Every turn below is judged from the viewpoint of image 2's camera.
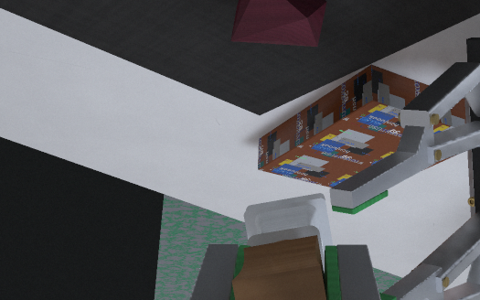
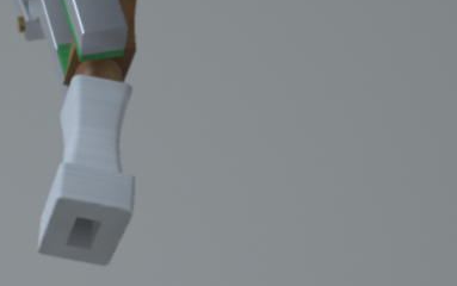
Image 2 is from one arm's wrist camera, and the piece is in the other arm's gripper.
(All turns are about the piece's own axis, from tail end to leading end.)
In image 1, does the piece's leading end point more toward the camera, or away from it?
away
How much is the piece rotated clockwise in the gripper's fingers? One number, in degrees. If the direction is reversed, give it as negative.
10
